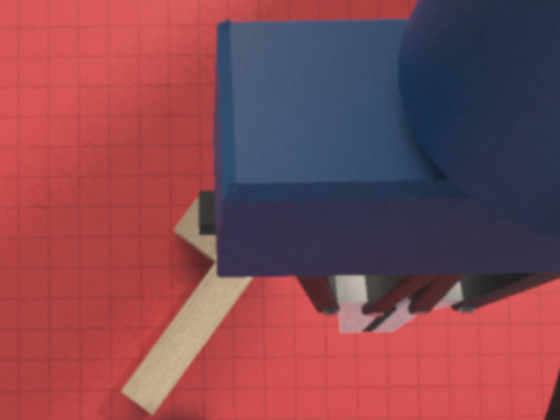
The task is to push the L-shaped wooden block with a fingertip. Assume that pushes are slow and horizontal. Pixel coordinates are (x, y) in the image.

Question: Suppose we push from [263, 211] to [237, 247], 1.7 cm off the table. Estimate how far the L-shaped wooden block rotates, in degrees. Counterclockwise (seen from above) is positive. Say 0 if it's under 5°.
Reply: 0
